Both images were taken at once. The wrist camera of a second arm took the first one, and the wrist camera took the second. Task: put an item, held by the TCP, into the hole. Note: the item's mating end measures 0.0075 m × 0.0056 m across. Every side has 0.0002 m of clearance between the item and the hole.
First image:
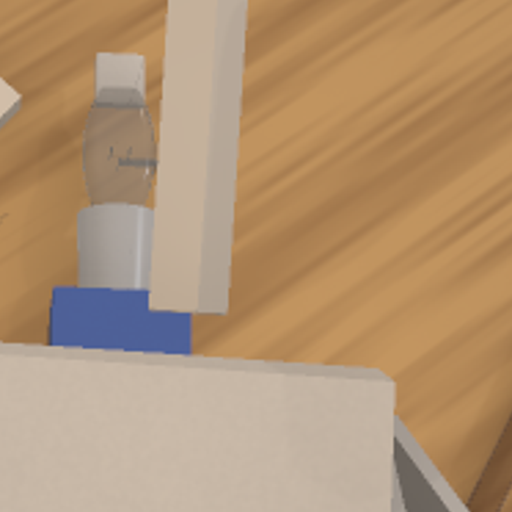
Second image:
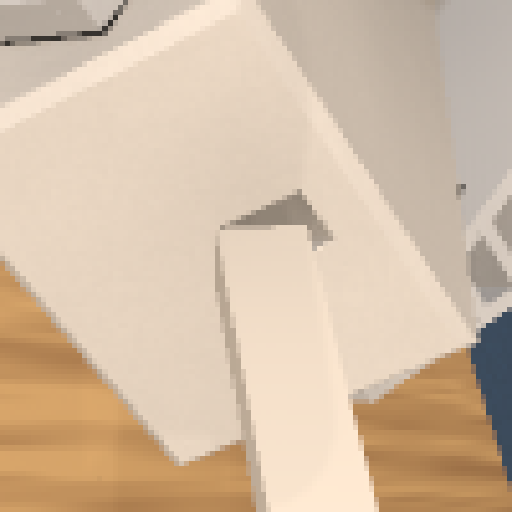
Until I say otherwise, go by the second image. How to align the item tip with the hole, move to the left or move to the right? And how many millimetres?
right, 1.4 mm
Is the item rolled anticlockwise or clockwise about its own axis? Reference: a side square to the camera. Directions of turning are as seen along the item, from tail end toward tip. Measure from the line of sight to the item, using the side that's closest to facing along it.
clockwise
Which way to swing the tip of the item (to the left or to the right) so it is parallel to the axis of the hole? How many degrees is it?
right, 7°
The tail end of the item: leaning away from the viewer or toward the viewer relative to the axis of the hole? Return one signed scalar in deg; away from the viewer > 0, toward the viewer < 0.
-3
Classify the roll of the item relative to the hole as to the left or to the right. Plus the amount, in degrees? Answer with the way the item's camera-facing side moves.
right, 31°
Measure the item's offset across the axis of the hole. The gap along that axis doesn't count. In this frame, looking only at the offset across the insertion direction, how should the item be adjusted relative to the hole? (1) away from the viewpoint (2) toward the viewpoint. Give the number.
1
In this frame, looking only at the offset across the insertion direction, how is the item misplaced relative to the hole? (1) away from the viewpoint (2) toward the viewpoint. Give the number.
2
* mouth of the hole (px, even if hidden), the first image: (161, 360)
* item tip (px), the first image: (188, 313)
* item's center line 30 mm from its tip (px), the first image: (206, 29)
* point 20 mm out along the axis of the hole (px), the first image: (172, 174)
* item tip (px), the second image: (260, 254)
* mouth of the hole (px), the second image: (276, 235)
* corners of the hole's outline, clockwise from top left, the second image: (218, 229), (299, 191), (333, 240), (253, 276)
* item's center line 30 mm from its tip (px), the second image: (312, 496)
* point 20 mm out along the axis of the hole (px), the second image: (279, 394)
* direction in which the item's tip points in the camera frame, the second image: [-0.12, -0.68, 0.73]
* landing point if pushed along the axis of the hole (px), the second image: (259, 215)
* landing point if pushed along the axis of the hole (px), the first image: (185, 361)
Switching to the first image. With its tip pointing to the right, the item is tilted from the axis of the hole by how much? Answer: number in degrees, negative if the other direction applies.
0
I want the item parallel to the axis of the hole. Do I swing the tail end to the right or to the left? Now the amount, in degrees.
0°
